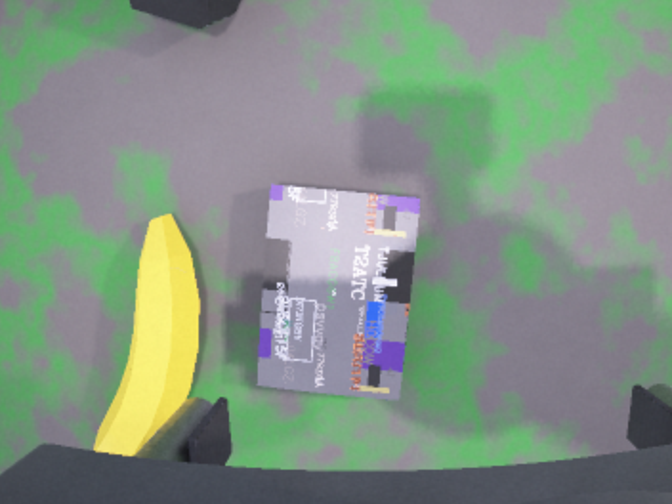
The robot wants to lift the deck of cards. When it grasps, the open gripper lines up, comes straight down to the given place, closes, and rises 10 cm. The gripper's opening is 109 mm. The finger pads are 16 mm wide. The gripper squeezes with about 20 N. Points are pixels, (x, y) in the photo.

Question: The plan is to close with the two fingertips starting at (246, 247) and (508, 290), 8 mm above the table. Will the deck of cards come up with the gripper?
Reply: Yes.
